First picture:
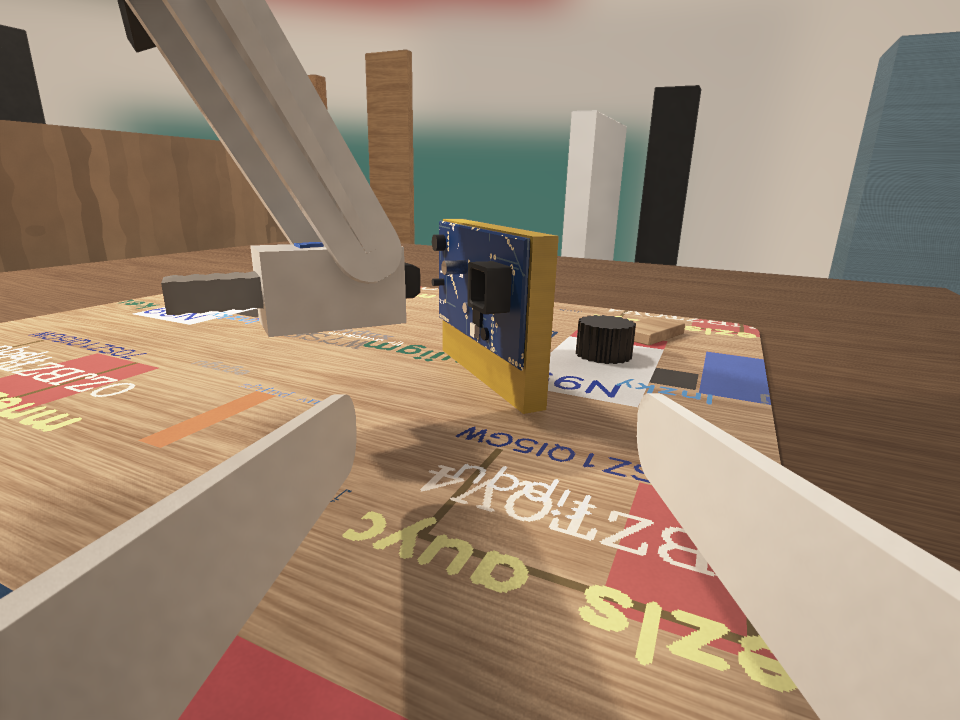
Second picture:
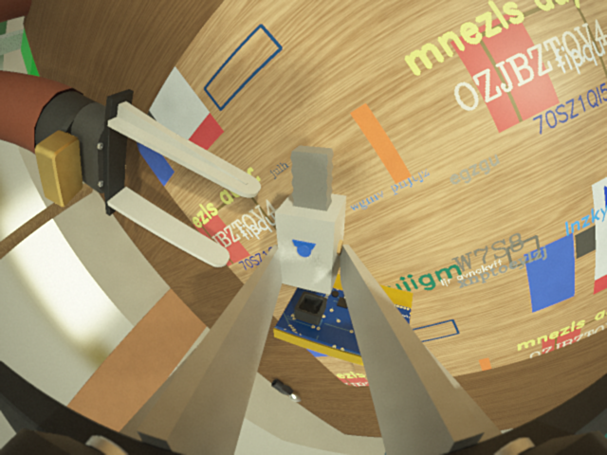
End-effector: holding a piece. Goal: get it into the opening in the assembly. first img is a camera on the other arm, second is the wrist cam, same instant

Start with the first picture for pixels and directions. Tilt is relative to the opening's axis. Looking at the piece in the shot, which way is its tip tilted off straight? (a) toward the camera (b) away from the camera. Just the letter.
b
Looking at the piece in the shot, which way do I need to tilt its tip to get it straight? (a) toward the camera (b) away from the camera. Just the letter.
a
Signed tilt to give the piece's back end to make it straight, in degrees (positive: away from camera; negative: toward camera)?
+3°
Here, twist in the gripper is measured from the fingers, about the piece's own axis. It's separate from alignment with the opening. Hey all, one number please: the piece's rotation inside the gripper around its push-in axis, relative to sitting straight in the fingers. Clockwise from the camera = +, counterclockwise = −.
18°
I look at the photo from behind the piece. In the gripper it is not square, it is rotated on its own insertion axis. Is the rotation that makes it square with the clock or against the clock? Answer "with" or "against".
against
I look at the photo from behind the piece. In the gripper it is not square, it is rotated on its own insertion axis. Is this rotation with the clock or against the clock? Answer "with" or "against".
with
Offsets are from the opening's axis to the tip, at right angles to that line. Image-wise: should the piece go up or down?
Down
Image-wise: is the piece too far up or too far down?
Too far up
